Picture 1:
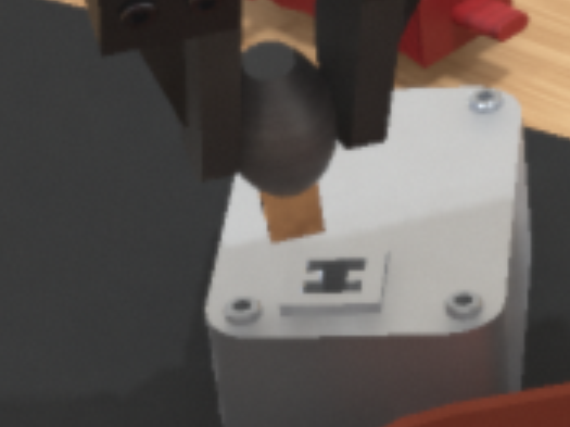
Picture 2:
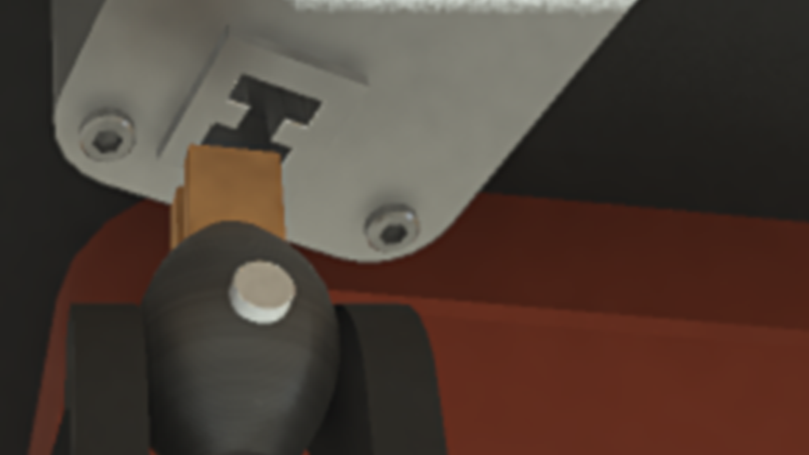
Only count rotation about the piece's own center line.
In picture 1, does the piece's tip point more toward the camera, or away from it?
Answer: Away

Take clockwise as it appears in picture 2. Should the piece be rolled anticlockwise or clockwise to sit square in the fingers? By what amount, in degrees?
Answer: 5° anticlockwise

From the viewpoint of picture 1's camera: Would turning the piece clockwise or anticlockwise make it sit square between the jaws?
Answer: Anticlockwise
